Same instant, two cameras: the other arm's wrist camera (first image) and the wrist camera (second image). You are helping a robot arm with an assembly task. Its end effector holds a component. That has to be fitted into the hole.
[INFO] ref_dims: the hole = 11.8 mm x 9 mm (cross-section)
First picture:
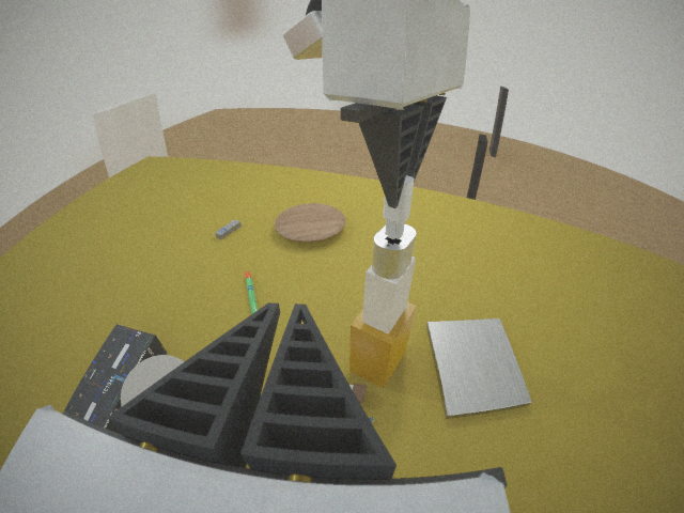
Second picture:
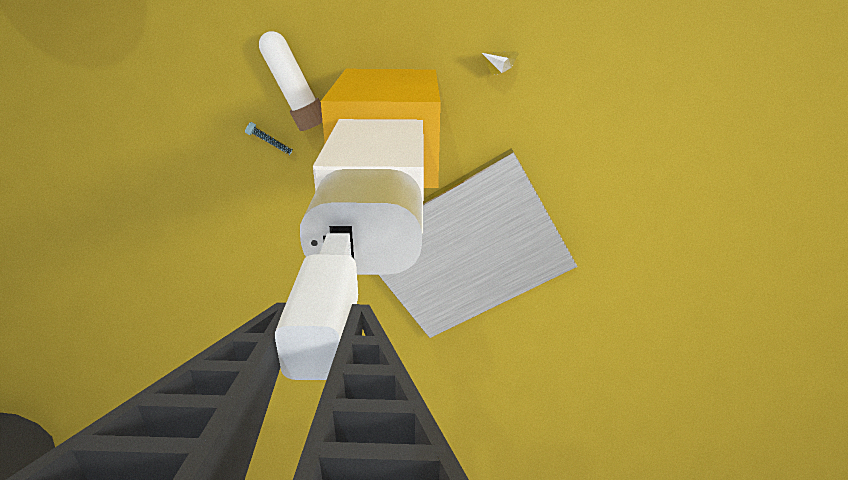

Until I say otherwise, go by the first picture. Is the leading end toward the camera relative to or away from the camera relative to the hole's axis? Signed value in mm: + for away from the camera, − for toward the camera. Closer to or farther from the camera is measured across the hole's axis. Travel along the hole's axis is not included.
0
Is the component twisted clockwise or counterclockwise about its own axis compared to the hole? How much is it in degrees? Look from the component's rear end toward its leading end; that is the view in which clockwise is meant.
0°
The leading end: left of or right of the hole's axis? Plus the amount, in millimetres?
0 mm
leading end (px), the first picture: (394, 235)
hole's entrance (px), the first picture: (393, 239)
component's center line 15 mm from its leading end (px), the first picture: (396, 217)
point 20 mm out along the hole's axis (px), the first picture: (396, 216)
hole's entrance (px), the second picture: (341, 242)
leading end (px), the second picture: (339, 250)
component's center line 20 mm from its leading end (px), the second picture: (328, 289)
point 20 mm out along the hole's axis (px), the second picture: (331, 279)
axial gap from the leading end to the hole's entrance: 4 mm
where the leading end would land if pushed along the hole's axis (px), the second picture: (342, 243)
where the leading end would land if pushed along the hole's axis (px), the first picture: (393, 239)
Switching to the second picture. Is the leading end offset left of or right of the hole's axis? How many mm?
0 mm
